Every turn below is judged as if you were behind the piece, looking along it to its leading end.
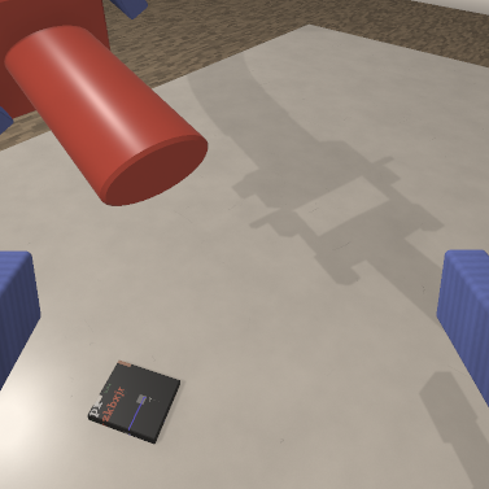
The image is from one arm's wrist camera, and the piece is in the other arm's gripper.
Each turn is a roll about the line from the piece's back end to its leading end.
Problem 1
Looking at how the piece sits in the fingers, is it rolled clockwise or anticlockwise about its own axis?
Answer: anticlockwise
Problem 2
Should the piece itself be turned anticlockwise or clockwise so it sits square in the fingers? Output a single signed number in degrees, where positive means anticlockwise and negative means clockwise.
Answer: -26
